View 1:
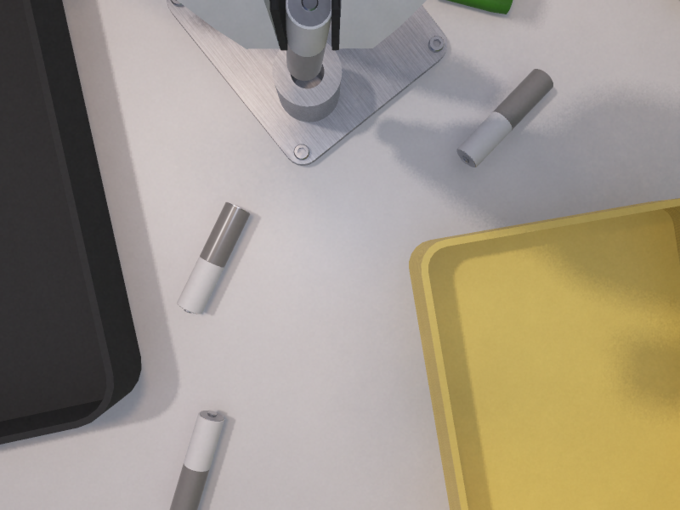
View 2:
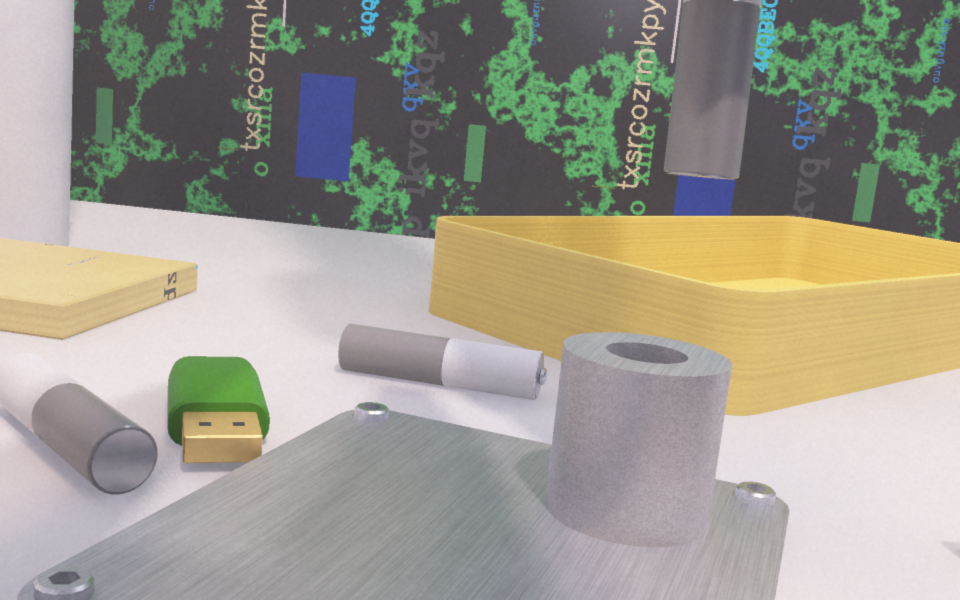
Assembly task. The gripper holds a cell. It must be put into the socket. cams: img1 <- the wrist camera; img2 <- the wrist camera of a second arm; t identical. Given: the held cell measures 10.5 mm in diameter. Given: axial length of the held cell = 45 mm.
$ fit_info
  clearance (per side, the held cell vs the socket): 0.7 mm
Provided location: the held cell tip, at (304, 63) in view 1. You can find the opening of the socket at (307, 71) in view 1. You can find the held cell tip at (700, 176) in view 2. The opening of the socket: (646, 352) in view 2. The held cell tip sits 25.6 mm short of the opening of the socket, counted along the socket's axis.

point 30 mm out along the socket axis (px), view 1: (304, 38)
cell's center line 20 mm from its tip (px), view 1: (306, 41)
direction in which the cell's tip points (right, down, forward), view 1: [-0.09, -0.06, 0.99]
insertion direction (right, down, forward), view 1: [-0.03, -0.02, 1.00]
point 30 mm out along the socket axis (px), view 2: (674, 142)
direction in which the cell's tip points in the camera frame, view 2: [-0.09, 0.99, 0.12]
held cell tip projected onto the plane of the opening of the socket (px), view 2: (676, 351)
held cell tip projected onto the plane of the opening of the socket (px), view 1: (306, 87)
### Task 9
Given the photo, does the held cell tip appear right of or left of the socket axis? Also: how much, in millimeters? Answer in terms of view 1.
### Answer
0.7 mm left
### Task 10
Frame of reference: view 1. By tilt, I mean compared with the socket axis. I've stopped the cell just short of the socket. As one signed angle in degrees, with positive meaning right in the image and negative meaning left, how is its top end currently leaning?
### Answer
3°
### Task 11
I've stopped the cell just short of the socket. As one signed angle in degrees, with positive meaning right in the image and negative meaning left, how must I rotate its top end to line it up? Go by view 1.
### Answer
-3°
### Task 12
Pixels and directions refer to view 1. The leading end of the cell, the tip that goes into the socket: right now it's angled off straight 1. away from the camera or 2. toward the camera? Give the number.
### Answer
1
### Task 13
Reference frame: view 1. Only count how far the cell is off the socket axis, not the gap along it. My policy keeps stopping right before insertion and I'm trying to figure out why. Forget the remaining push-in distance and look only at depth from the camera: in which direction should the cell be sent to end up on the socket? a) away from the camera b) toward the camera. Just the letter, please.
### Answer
a
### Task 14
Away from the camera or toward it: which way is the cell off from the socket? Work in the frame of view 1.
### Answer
toward
